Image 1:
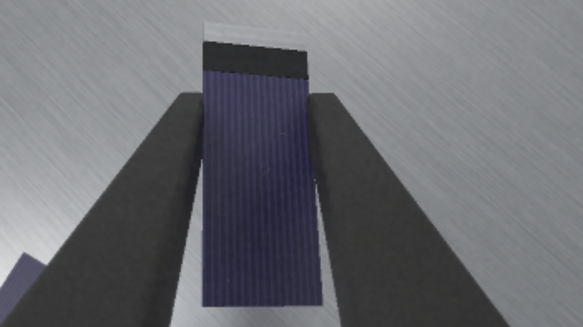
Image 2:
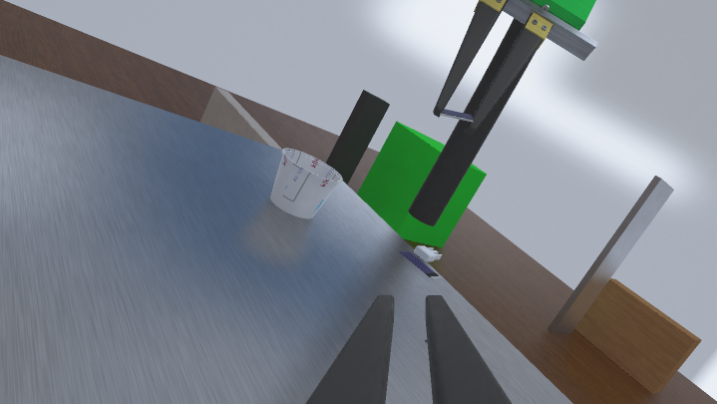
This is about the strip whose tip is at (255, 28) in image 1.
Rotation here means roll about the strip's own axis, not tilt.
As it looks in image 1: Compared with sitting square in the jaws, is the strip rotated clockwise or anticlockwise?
Clockwise

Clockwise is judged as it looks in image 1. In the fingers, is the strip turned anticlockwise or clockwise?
Clockwise

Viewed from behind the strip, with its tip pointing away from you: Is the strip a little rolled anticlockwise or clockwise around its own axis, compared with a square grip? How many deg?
18° clockwise

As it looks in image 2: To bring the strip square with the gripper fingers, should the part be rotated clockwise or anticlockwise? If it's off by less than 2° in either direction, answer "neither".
Clockwise
